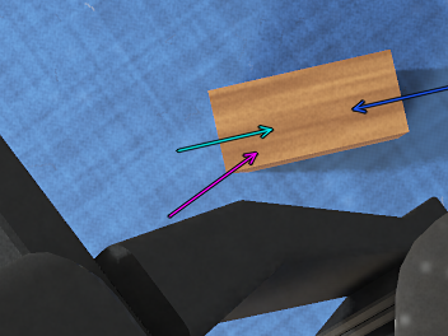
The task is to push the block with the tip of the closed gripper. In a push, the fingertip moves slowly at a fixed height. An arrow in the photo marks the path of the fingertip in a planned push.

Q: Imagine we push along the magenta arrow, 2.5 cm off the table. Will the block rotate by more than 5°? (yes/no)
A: no

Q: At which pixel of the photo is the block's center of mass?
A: (311, 116)

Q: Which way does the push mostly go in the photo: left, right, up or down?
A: right

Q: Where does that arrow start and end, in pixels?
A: From (169, 216) to (255, 153)
